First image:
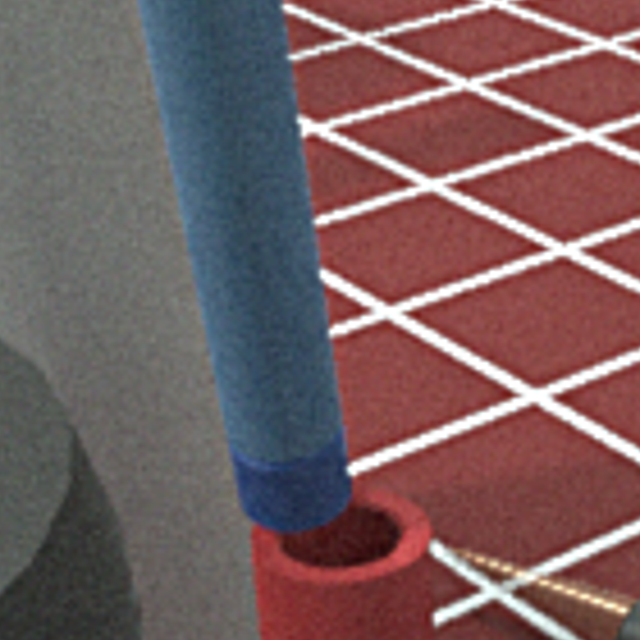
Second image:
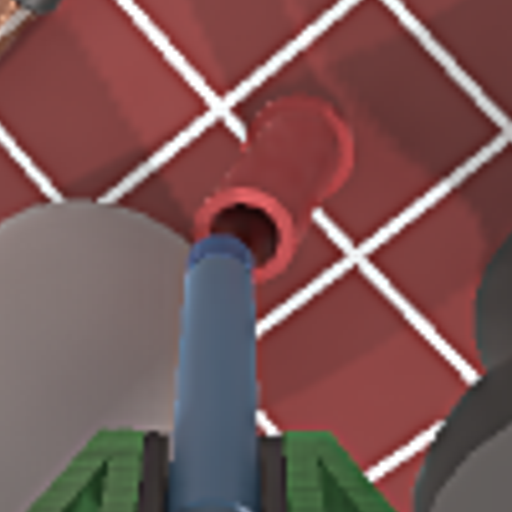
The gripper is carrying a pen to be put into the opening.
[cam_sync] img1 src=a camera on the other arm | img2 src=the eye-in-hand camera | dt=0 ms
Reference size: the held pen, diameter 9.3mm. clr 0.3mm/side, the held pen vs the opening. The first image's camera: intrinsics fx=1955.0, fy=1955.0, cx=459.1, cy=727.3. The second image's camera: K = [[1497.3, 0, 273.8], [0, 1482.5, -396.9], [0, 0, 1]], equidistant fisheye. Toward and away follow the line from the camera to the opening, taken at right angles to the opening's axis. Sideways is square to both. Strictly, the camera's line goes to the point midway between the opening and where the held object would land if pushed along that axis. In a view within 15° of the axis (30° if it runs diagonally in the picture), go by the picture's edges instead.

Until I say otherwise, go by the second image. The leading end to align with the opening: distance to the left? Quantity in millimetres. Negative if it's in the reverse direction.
-0.8
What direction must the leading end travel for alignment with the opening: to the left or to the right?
right
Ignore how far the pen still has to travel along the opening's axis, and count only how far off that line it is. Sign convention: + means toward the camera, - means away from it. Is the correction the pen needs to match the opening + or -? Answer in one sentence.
The correction is +.
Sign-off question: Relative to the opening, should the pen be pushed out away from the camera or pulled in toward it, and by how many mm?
In toward the camera, 5.0 mm
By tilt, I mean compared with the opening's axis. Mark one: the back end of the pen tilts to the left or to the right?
right
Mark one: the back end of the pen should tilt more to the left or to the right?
left
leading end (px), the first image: x=297, y=501
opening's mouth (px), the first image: x=340, y=533
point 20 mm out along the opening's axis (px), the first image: x=325, y=304
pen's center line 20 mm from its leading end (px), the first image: x=263, y=304
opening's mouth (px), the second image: x=243, y=236
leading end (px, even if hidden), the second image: x=220, y=262
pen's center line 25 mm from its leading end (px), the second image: x=218, y=335
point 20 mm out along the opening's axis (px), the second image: x=211, y=286
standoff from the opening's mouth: 0.9 mm
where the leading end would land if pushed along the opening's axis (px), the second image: x=221, y=259
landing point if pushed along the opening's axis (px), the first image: x=298, y=511
